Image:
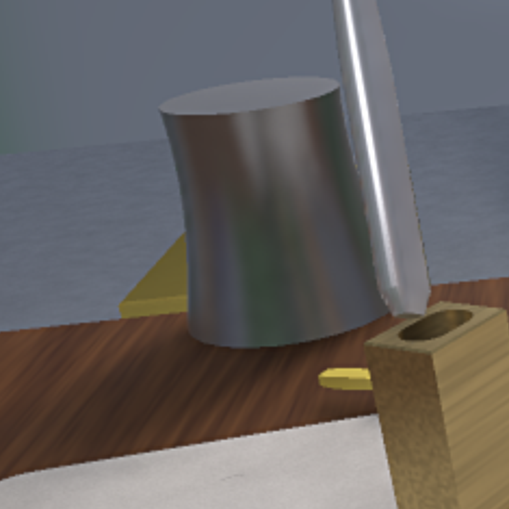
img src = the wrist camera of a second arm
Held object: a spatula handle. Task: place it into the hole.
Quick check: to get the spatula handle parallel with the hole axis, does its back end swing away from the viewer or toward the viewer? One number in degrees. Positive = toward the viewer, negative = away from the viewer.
30
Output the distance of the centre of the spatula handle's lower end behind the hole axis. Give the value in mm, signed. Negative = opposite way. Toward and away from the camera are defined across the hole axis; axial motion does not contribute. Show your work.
Lower end at (409, 316), hole at (436, 324)
Gap along the axis ≈ 4.4 mm
Pushed straight in, it lands at (414, 341)
Its miss has a component of 13.0 px toward the viewer
Scale that way ≈ 2.1 px/mm
Offset = 13.0 / 2.1 = 6.2 mm
=> -6.2
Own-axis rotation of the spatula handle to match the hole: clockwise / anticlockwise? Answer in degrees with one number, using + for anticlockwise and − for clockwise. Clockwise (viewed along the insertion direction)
-13
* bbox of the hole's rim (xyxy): [397, 309, 473, 341]
